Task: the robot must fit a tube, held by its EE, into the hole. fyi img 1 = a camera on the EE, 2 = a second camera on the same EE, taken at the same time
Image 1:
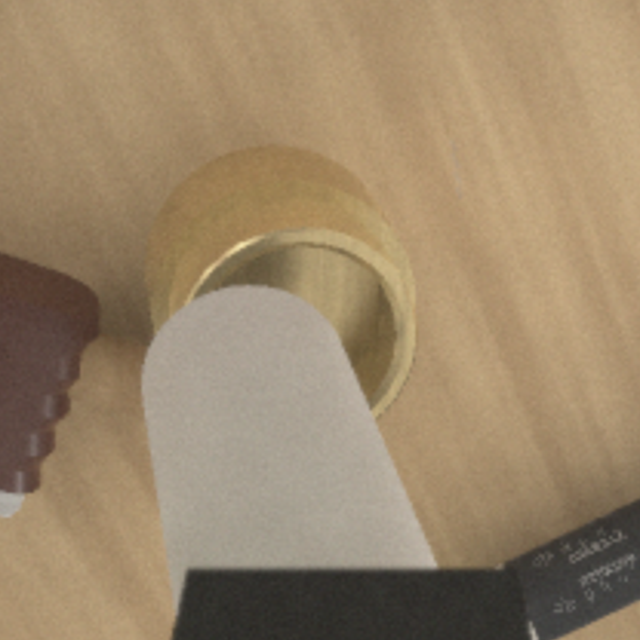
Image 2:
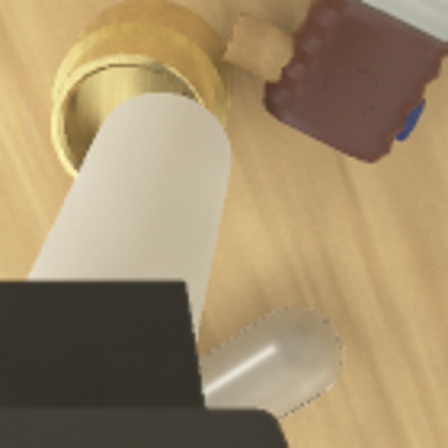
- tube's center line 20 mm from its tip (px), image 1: [268, 461]
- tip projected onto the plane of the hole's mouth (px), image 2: [169, 134]
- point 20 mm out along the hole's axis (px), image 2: [107, 179]
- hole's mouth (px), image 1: [299, 344]

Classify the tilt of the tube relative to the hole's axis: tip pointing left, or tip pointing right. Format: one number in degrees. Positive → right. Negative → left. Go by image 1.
0
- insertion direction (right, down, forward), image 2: [0.19, -0.43, 0.88]
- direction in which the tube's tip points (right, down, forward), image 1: [-0.19, -0.43, 0.88]
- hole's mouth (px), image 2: [128, 131]
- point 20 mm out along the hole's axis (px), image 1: [325, 416]
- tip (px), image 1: [245, 382]
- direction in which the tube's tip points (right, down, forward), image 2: [0.19, -0.43, 0.88]
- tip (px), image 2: [162, 156]

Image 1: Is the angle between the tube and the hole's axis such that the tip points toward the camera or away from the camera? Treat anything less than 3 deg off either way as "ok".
ok
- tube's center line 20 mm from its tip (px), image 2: [144, 210]

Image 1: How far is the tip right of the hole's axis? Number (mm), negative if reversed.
-7.1
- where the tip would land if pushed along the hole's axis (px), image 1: [236, 349]
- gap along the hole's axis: 9.5 mm
